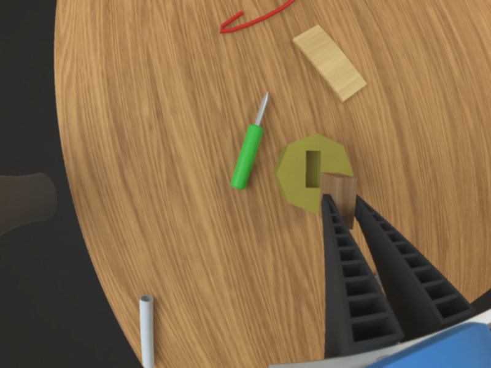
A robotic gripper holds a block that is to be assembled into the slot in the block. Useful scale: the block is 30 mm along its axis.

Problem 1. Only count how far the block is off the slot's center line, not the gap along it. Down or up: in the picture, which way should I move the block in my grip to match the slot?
up

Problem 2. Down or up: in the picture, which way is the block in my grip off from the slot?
down

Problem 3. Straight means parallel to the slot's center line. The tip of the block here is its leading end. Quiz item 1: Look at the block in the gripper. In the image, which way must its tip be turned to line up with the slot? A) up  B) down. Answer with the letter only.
B

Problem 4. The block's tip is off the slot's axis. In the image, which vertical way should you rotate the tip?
Down

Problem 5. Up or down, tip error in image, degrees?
Up 3.7°
